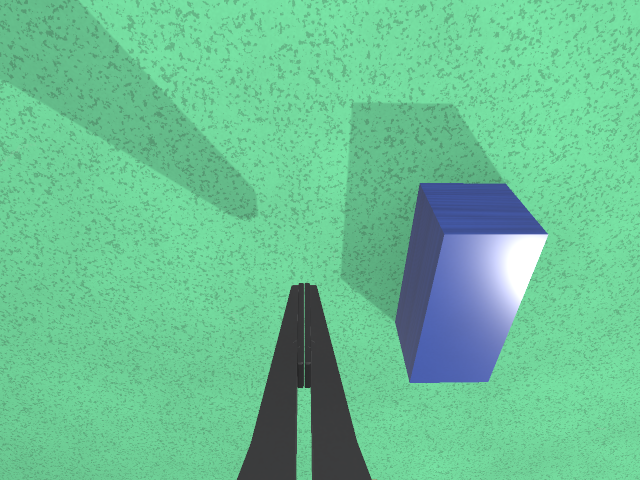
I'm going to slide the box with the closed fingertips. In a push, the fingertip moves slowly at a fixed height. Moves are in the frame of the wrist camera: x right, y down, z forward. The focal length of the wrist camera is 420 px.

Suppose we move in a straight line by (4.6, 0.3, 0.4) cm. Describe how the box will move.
It slides along with almost no turn.
